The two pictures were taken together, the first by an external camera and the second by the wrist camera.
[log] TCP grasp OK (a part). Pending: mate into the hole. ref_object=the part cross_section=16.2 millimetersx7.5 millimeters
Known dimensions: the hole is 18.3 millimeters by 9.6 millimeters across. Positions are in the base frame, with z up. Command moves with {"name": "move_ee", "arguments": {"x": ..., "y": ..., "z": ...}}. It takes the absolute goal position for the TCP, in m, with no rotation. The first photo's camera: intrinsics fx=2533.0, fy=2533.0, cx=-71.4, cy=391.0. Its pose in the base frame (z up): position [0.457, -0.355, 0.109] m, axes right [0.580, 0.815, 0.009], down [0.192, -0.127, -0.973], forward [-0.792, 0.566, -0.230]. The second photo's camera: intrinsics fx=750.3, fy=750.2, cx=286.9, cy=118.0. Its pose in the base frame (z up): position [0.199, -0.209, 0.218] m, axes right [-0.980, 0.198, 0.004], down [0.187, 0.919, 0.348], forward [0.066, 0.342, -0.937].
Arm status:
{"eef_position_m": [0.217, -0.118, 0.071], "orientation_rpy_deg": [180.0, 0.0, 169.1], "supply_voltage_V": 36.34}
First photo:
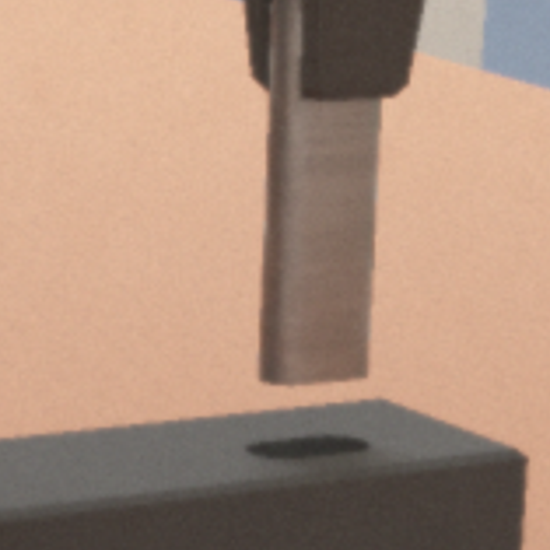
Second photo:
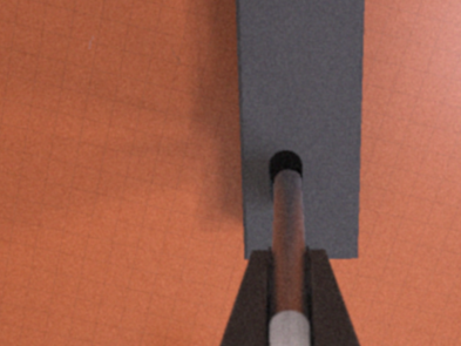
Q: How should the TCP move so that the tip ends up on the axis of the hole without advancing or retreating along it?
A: {"name": "move_ee", "arguments": {"x": 0.217, "y": -0.119, "z": 0.071}}
